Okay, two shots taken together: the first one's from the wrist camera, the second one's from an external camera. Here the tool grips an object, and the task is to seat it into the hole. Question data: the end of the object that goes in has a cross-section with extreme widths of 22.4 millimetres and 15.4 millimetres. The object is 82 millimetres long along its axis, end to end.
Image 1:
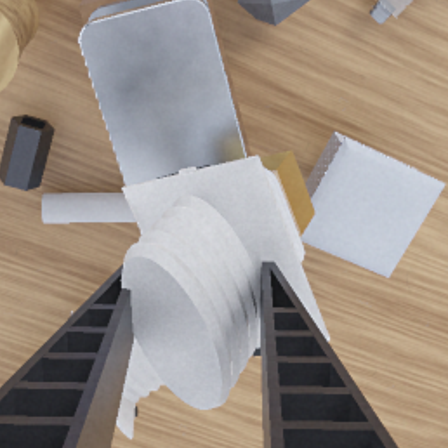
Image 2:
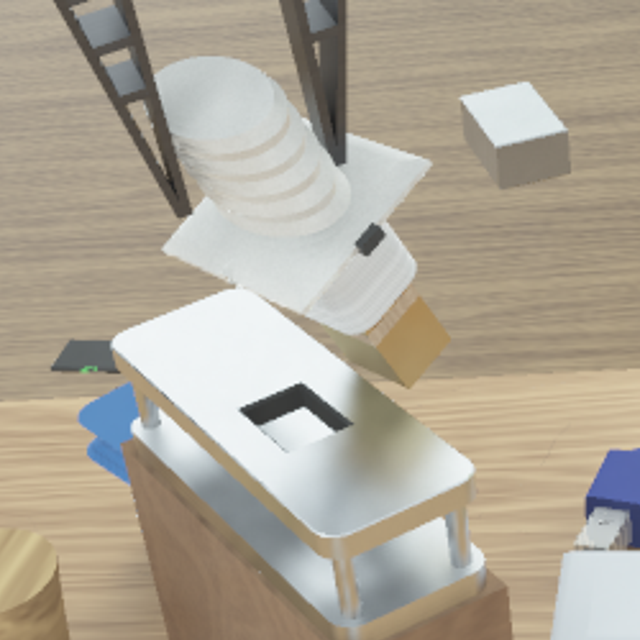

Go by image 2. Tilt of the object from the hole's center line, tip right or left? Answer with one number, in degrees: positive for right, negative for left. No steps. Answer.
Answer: 24
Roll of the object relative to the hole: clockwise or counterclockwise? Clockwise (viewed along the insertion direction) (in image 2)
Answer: counterclockwise
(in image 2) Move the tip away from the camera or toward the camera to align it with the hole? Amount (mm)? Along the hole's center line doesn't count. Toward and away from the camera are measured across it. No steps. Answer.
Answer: 14 mm toward
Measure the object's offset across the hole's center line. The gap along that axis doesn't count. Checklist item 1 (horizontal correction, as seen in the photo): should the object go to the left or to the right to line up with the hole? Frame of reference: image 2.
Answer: Left
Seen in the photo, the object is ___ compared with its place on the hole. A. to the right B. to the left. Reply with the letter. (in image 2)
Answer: A
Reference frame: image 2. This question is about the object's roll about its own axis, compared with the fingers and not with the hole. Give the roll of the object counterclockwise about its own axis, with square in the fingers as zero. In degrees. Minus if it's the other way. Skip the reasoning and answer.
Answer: 24
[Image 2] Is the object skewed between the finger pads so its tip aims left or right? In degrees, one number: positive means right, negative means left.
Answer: 21
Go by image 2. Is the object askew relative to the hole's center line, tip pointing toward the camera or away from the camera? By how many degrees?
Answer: 11° away
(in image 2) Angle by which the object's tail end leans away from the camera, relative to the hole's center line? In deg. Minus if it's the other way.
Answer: -11
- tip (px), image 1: (283, 185)
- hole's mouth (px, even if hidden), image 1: (192, 205)
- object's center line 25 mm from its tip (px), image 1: (256, 221)
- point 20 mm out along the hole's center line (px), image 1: (193, 231)
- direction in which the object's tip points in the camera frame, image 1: [0.35, -0.42, 0.84]
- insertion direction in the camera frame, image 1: [-0.09, -0.36, 0.93]
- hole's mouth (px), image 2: (294, 416)
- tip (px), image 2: (401, 352)
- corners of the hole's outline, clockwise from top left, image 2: (241, 409), (300, 384), (349, 424), (288, 450)
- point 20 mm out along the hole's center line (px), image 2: (281, 339)
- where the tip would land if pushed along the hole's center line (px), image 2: (403, 368)
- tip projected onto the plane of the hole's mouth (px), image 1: (281, 180)
